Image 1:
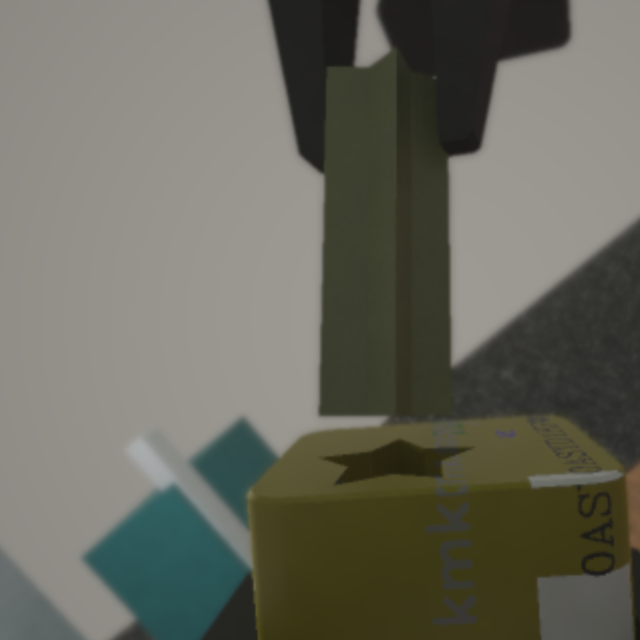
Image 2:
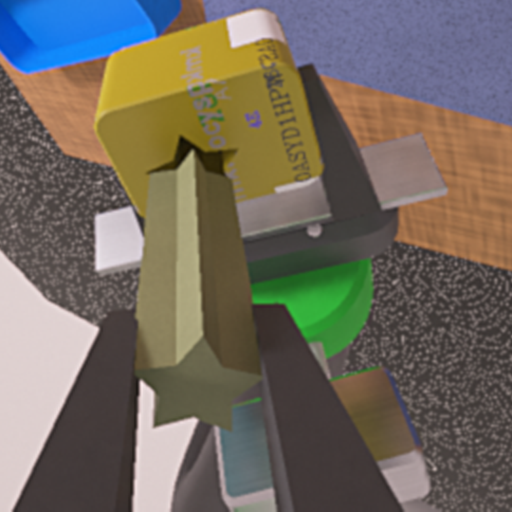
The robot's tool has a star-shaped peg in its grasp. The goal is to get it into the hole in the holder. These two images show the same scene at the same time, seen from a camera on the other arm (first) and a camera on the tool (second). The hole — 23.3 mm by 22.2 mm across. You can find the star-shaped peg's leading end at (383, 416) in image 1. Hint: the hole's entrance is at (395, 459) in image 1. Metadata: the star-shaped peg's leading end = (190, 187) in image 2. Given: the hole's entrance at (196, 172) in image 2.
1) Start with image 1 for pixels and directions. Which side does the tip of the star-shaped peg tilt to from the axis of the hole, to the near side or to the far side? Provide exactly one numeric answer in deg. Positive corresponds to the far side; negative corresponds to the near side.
-10.9
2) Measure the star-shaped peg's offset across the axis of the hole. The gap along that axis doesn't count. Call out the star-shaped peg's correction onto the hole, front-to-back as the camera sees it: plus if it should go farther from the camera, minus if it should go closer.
-1 mm
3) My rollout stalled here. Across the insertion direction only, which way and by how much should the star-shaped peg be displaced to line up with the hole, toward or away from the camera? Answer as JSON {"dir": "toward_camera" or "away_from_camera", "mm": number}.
{"dir": "toward_camera", "mm": 1}
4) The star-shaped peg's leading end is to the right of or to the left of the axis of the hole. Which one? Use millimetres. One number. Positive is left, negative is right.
1
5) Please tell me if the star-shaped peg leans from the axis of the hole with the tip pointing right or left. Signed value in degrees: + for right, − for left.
-4.4
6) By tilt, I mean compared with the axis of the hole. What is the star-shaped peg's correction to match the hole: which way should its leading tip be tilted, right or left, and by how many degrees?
Right, 4.4 degrees
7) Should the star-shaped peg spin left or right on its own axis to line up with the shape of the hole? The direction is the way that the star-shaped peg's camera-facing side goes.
Right
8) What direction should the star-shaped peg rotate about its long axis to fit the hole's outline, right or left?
Right
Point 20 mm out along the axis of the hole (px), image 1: (385, 316)
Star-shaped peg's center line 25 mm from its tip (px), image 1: (384, 246)
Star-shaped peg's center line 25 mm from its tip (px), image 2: (192, 261)
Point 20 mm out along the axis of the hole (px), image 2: (199, 238)
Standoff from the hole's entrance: 6 mm
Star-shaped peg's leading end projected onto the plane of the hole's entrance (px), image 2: (189, 169)
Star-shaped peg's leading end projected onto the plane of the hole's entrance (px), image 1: (386, 457)
